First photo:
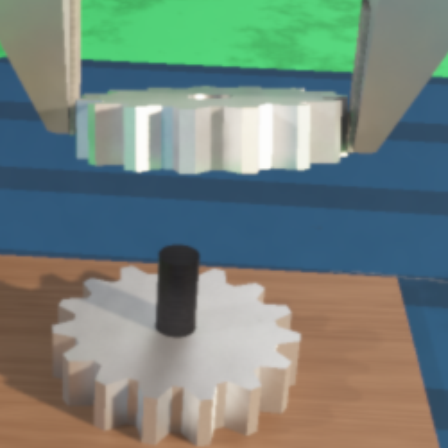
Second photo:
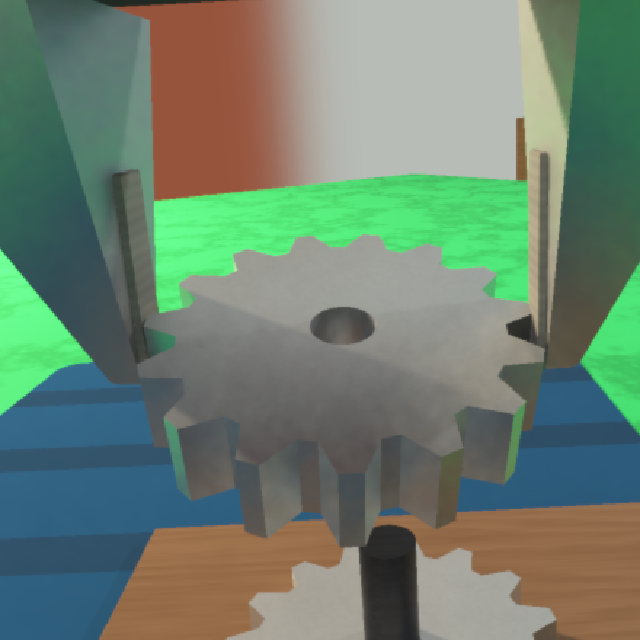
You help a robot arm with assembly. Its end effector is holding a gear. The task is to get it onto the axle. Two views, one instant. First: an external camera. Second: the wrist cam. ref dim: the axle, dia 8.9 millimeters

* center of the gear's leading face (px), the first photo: [209, 154]
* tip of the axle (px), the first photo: [179, 254]
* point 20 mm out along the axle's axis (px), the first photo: [183, 171]
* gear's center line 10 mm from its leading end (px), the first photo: [210, 105]
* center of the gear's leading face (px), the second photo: [344, 391]
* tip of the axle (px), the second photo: [387, 541]
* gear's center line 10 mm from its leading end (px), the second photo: [343, 335]
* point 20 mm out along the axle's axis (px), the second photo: [380, 420]
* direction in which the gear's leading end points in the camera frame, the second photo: [-0.01, 0.85, 0.53]
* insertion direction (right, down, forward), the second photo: [0.05, 0.97, 0.24]
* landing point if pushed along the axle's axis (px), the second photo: [354, 539]
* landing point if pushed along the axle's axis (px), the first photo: [203, 258]
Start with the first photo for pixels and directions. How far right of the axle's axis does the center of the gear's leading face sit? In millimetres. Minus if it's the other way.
+5.1
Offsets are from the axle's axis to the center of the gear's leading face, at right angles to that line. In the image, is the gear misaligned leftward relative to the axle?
No
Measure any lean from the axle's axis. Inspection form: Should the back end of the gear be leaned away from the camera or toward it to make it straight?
The back end should be leaned 18° toward the camera.
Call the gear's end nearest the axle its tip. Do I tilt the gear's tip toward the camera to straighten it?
No.
